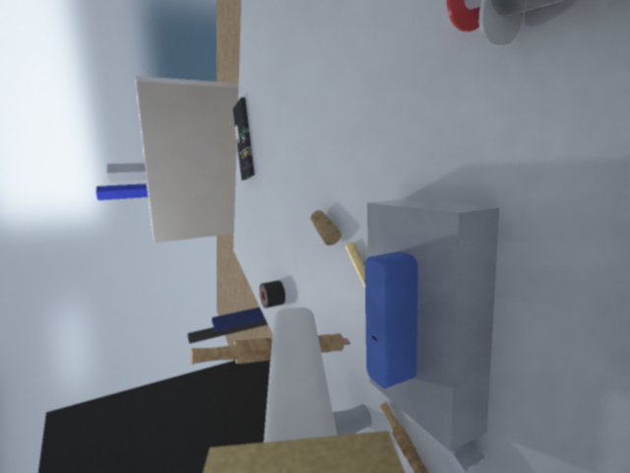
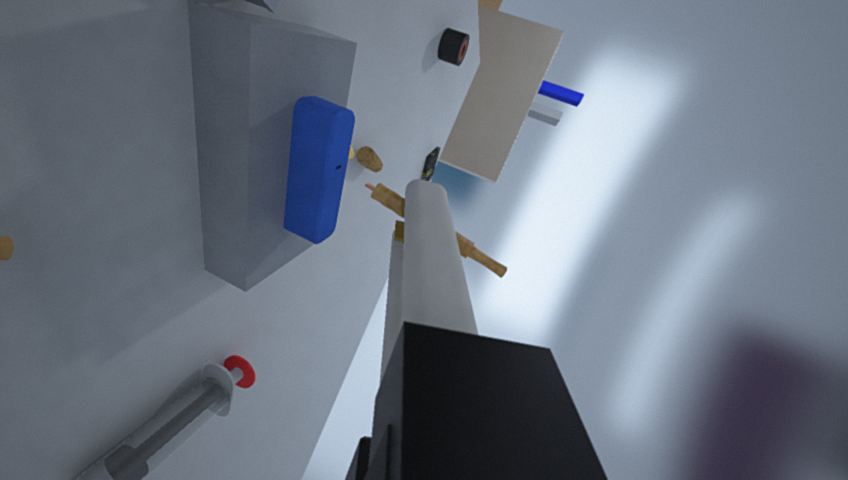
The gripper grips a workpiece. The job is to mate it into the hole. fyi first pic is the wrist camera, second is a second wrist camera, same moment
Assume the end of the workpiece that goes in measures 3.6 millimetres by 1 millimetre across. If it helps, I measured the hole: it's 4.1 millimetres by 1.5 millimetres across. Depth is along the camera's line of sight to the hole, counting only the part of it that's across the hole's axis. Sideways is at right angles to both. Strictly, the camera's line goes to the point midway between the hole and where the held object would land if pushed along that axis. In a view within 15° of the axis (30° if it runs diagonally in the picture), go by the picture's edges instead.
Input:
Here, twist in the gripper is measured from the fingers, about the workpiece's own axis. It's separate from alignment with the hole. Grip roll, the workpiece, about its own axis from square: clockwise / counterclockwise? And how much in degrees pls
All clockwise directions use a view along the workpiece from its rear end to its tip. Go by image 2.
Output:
Can't tell exactly from this view: probably between 17 degrees clockwise and 15 degrees counterclockwise. I'd look again from closer, or from another side.

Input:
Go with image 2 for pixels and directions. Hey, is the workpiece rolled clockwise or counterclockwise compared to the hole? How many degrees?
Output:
Hard to tell from this view: somewhere between 29 degrees clockwise and 4 degrees counterclockwise. A closer look or another angle would help.

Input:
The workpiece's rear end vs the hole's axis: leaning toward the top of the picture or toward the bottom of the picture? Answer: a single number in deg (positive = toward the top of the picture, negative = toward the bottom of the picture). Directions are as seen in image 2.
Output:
-9

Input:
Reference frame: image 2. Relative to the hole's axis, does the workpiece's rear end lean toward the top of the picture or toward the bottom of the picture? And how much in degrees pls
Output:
down, 9 degrees

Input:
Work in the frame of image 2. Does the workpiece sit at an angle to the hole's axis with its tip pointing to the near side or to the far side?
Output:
near side

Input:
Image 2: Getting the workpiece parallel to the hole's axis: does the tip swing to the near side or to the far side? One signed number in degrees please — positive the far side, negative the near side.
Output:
5

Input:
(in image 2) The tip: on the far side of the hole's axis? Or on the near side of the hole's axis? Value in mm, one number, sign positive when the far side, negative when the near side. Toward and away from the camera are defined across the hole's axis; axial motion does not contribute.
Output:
1.4

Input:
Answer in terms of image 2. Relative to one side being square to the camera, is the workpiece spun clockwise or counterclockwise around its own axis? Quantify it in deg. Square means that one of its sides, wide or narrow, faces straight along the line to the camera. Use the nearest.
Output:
Can't tell exactly from this view: probably between 9 degrees clockwise and 46 degrees counterclockwise. I'd look again from closer, or from another side.
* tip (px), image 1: [348, 341]
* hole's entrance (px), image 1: [374, 338]
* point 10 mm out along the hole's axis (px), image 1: [356, 343]
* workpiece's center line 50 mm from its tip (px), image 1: [237, 351]
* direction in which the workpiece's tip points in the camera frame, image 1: [0.89, 0.05, 0.46]
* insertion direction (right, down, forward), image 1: [0.89, -0.12, 0.44]
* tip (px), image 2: [366, 184]
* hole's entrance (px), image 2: [338, 167]
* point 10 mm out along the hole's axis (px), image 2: [358, 176]
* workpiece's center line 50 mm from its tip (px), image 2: [468, 249]
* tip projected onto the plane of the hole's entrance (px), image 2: [338, 171]
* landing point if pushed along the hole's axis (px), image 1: [373, 333]

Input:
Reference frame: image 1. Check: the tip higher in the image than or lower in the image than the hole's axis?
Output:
higher

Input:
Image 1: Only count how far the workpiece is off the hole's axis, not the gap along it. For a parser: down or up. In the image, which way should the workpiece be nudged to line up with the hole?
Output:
down
